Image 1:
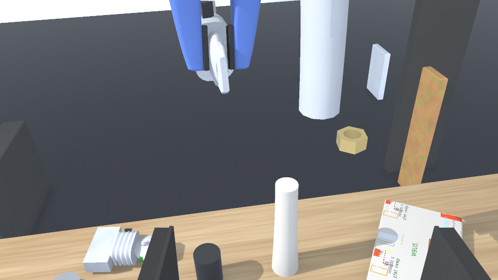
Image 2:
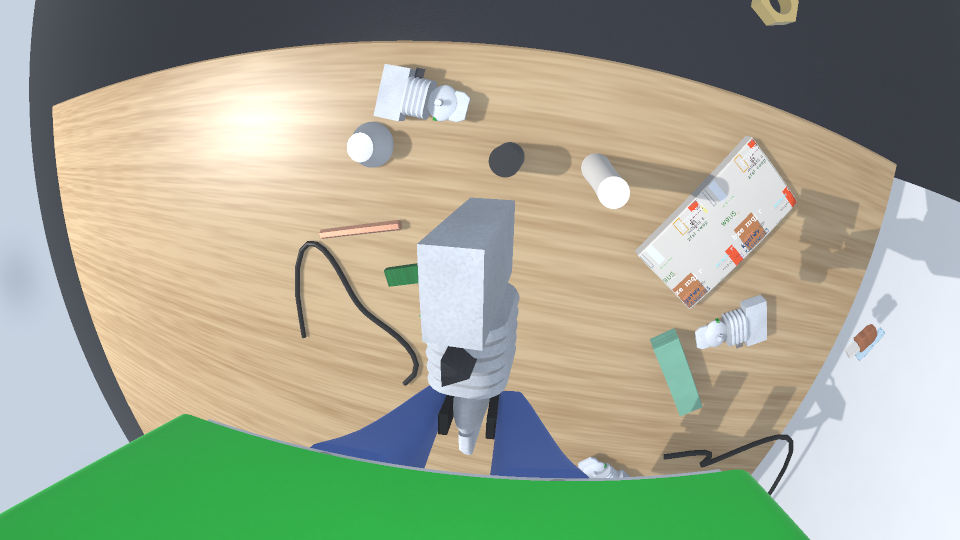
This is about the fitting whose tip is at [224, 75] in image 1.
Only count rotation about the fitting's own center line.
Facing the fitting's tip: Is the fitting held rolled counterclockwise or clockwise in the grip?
Counterclockwise
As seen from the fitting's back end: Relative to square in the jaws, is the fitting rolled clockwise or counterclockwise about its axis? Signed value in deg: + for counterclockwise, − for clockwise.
-7
